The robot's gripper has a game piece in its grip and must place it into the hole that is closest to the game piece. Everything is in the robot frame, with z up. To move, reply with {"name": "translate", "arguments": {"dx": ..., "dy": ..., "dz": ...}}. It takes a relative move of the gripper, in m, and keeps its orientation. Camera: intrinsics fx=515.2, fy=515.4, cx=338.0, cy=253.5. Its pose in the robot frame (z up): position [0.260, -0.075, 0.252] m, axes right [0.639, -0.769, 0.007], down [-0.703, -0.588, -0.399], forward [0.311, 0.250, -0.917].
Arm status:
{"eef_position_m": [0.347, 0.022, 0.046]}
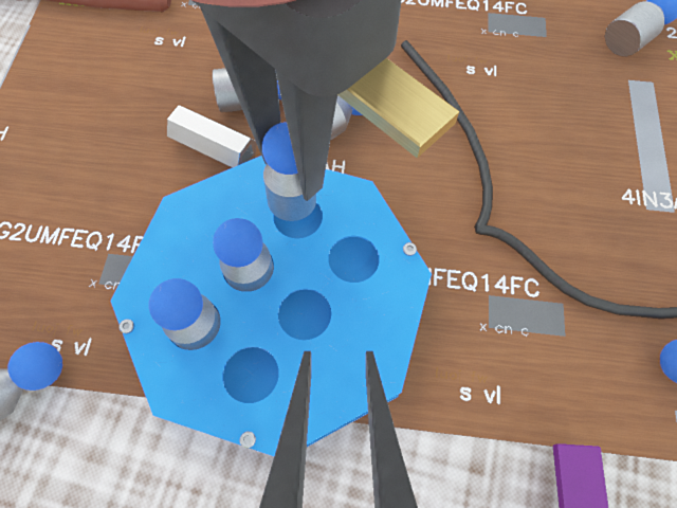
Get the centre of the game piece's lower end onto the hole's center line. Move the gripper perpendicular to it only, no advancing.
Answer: {"name": "translate", "arguments": {"dx": -0.001, "dy": -0.003, "dz": 0.000}}
